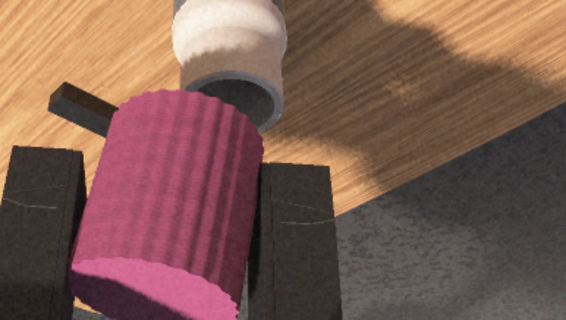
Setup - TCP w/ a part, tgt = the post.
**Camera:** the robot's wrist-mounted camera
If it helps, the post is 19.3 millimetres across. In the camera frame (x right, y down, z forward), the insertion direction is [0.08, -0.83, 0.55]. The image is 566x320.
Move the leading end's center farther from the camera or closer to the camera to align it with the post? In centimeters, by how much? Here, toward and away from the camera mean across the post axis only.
Farther, 0.53 cm
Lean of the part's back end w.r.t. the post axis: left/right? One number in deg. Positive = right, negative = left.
-9
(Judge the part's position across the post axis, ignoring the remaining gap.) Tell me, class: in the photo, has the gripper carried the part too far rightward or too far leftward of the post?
It has carried it too far leftward.
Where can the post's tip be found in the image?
[231, 107]
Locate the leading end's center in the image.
[186, 140]
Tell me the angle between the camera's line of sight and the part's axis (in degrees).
54°
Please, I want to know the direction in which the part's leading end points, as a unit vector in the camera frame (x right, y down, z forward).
[0.23, -0.81, 0.53]
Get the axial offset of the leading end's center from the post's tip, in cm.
1.14 cm
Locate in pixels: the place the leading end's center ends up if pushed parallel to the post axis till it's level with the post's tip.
[188, 88]
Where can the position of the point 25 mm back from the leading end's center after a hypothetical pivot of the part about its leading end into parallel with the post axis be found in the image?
[181, 278]
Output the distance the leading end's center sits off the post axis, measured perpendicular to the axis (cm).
0.94 cm
